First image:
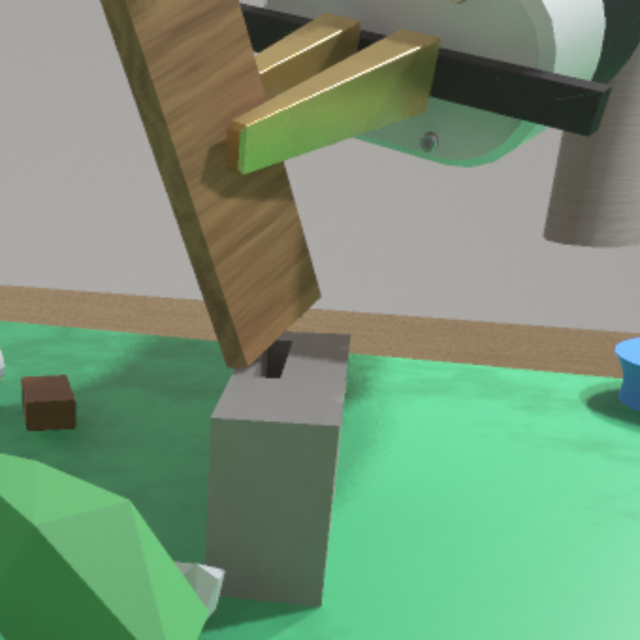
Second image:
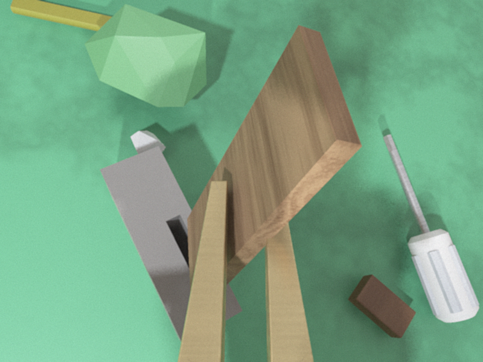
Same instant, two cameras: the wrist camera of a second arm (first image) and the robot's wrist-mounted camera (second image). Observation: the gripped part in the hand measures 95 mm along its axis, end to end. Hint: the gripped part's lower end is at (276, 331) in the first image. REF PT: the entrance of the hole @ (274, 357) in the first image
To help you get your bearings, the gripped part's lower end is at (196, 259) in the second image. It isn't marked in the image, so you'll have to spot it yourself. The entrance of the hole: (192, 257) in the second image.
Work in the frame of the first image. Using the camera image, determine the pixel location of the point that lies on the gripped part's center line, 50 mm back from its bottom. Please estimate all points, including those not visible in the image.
(213, 130)
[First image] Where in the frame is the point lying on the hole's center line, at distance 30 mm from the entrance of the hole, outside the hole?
(282, 232)
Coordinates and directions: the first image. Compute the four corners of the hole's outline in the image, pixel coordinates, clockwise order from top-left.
(268, 339), (293, 340), (280, 378), (252, 377)
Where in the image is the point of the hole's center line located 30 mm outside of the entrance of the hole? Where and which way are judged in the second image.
(199, 245)
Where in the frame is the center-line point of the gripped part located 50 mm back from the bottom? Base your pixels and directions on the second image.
(246, 191)
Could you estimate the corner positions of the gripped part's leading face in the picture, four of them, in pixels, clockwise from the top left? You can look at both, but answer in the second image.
(187, 219), (201, 220), (206, 305), (190, 305)
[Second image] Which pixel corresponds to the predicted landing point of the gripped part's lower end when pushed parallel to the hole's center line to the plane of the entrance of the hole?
(195, 261)
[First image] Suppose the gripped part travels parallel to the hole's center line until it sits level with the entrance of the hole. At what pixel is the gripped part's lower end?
(274, 355)
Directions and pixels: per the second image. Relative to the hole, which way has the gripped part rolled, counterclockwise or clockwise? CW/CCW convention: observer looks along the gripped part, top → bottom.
clockwise
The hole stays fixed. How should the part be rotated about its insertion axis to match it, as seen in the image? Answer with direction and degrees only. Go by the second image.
counterclockwise 27.0 degrees
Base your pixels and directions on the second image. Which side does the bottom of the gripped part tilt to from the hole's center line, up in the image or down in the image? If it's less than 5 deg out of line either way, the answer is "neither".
down
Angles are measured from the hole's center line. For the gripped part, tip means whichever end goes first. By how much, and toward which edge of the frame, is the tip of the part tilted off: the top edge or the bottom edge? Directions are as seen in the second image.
17.6° toward the bottom edge
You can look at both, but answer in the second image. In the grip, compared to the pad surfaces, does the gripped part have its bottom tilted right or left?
left
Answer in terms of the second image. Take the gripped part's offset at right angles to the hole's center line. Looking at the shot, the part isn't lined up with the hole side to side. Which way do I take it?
Left
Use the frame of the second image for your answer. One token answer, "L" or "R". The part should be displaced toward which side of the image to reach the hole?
L
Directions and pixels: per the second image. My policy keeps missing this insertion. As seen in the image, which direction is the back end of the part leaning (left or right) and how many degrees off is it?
Right, 11.9 degrees
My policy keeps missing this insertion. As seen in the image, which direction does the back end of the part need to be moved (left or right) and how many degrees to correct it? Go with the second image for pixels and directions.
Left, 11.9 degrees
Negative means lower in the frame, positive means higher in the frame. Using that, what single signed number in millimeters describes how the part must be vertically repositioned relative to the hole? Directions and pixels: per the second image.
+1.8 mm
